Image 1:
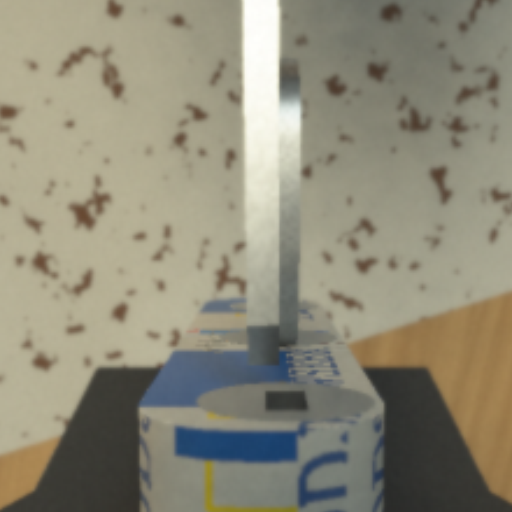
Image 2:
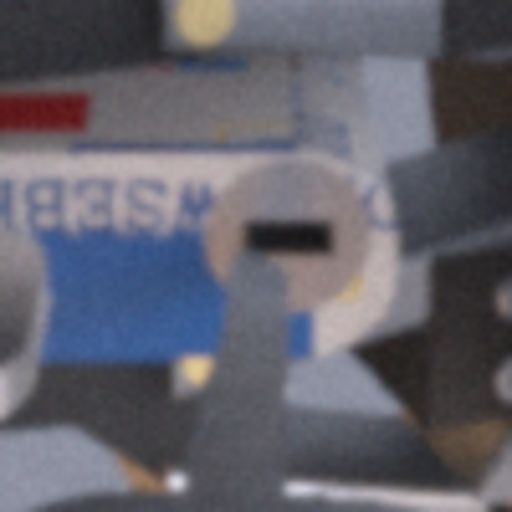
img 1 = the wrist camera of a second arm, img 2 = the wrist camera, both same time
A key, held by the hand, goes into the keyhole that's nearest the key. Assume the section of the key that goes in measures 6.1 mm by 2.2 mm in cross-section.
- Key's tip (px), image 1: (263, 363)
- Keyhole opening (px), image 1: (285, 400)
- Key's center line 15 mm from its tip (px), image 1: (261, 150)
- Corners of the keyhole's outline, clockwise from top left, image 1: (264, 390), (304, 390), (309, 411), (265, 411)
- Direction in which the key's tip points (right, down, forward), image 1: [0.01, 1.00, 0.09]
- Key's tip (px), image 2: (247, 268)
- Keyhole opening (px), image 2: (288, 237)
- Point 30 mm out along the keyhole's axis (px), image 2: (306, 439)
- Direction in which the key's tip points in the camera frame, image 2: [0.05, -0.48, 0.87]
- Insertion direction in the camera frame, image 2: [0.00, -0.48, 0.88]
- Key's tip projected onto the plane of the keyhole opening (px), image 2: (247, 256)
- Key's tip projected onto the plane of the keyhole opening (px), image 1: (263, 391)

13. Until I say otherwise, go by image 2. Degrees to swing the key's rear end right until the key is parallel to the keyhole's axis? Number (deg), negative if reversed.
+3

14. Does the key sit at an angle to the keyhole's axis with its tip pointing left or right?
Right

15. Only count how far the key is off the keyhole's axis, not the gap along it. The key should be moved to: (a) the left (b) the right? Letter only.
b

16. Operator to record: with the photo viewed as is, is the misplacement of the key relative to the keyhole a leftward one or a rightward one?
Leftward

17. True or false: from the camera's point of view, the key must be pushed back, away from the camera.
False

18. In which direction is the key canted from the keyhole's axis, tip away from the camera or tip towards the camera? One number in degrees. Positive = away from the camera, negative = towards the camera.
0

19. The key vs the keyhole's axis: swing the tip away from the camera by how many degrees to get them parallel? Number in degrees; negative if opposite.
0
